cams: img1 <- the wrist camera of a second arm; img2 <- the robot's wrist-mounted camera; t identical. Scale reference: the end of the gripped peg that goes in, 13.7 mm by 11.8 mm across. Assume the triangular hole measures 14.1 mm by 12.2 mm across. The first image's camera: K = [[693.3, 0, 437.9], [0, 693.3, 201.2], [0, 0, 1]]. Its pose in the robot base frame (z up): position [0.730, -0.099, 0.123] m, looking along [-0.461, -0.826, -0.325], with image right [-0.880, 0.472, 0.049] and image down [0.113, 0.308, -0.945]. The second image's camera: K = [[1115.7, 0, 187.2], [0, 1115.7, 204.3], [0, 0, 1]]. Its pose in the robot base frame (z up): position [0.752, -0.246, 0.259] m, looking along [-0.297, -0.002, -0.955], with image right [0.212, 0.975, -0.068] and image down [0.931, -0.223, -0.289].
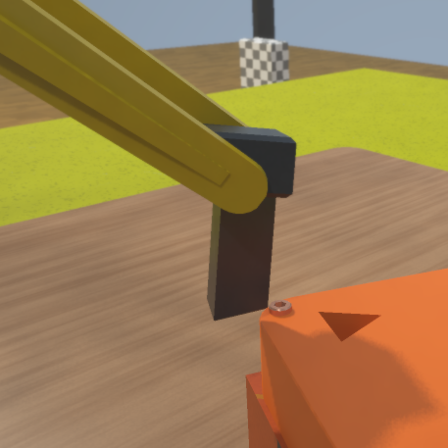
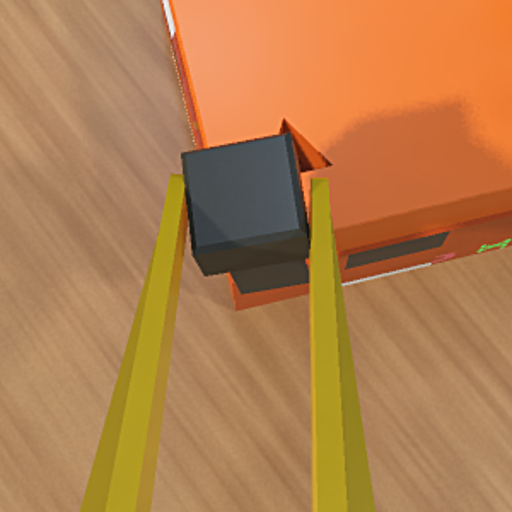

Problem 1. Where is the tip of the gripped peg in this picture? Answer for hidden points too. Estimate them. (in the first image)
(229, 310)

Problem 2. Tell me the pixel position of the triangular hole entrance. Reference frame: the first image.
(347, 322)

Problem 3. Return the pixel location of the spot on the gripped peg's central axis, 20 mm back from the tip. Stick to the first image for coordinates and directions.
(235, 216)

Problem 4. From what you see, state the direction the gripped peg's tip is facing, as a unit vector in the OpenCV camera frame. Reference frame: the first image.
[-0.11, 0.98, 0.16]

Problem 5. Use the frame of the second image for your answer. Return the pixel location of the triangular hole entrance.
(293, 154)

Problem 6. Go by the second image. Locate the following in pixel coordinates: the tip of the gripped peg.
(274, 269)

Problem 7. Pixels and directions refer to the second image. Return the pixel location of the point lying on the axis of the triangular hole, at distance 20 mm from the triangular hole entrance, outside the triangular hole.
(296, 118)

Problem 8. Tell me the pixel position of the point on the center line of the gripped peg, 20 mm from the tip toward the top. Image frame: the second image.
(258, 231)

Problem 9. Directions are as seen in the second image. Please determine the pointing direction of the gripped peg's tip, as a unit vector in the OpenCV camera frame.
[0.21, 0.39, 0.90]

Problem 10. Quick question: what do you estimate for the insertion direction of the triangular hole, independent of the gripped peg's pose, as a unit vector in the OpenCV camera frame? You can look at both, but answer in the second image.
[0.07, 0.29, 0.95]

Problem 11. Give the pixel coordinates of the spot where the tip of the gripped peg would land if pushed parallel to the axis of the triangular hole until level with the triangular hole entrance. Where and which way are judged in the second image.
(274, 273)

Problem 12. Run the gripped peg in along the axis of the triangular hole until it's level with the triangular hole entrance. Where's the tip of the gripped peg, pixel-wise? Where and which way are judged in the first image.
(230, 323)

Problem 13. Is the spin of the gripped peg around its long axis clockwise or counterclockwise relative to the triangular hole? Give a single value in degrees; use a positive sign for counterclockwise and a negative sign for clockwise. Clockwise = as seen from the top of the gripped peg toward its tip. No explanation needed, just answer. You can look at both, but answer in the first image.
-6

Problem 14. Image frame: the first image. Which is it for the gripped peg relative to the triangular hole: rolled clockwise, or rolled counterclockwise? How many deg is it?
Clockwise, 6 deg

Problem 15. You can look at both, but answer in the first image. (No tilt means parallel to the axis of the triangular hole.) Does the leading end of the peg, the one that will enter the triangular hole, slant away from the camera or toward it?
toward

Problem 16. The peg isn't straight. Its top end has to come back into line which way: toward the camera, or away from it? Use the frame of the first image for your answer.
toward

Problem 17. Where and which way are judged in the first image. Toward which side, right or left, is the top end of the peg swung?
right

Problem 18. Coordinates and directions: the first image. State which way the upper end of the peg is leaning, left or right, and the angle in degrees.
Right, 6 degrees
